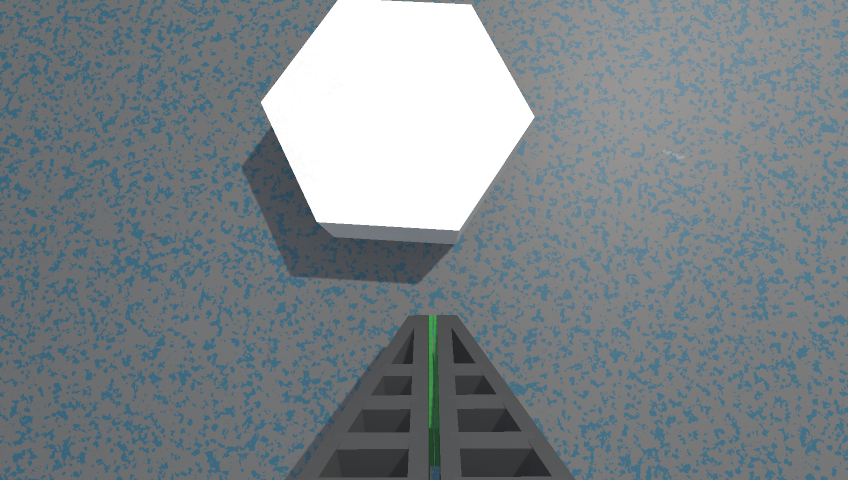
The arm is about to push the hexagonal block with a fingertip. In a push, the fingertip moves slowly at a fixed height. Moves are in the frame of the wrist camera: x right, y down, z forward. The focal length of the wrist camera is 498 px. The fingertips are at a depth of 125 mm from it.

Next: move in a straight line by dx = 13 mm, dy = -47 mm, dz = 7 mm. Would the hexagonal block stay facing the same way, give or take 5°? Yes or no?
No

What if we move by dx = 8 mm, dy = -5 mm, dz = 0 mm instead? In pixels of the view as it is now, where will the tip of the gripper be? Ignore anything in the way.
(466, 314)

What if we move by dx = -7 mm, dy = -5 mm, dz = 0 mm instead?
(406, 312)

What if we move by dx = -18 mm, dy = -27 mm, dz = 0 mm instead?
(362, 227)

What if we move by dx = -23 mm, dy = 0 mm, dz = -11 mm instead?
(330, 343)
